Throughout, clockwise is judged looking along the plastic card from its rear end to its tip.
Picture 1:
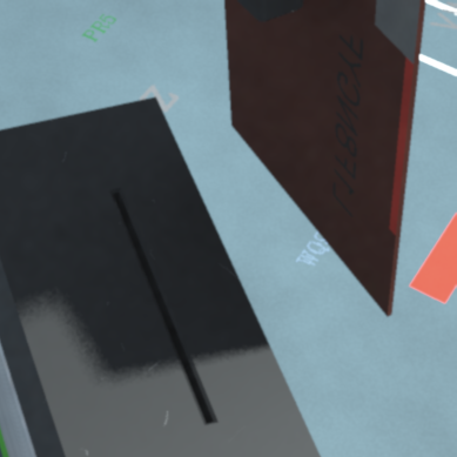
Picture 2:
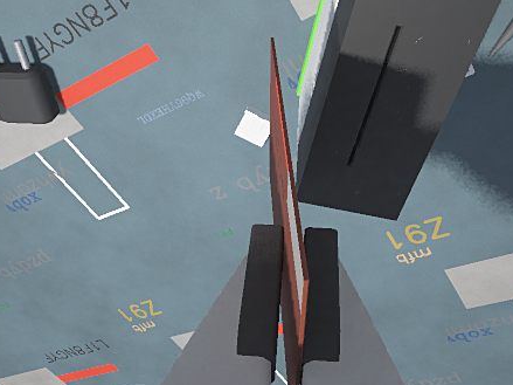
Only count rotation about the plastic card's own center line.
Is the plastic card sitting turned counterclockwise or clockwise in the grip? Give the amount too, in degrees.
0°
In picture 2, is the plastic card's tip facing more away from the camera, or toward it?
away
